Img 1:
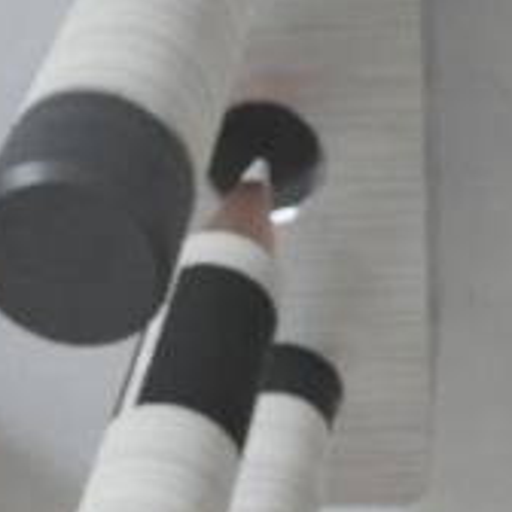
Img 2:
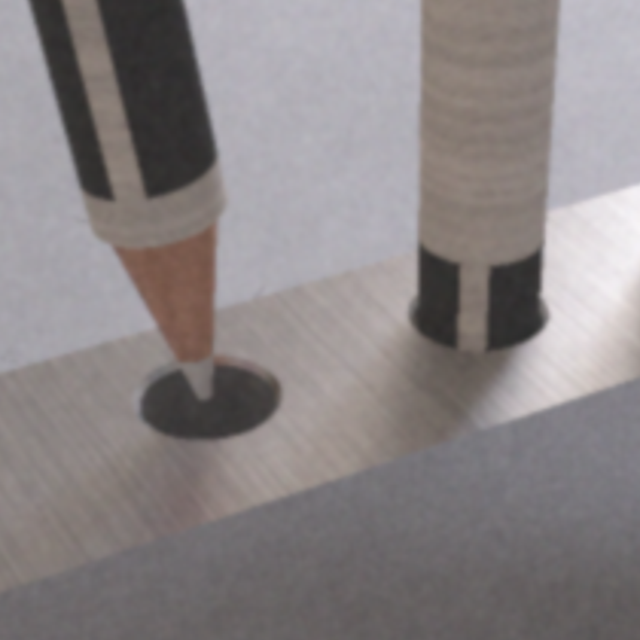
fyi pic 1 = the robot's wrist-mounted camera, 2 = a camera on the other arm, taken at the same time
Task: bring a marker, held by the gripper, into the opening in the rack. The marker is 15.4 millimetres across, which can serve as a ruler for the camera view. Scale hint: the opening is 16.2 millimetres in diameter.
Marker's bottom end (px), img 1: x=261, y=165
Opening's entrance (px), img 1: x=261, y=162
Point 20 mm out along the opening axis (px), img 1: x=241, y=241
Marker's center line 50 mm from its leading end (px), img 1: x=179, y=431
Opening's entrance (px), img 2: x=207, y=396
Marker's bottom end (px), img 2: x=205, y=395
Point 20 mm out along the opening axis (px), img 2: x=196, y=247
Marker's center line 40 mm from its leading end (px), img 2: x=126, y=78
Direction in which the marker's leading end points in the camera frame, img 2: [0.16, 0.75, 0.64]
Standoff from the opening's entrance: 0.3 mm
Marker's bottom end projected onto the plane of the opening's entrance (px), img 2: x=205, y=397
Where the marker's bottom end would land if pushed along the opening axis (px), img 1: x=261, y=164

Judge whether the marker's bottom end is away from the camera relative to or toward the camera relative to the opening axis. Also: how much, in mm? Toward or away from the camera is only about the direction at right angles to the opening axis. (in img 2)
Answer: Toward, 0.1 mm

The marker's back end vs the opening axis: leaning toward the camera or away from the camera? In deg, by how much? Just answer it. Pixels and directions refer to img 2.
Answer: Away, 1°

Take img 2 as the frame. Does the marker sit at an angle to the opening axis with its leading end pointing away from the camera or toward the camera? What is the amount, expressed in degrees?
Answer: Toward, 1°

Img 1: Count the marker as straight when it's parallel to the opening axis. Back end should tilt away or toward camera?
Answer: toward

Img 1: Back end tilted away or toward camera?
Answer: away
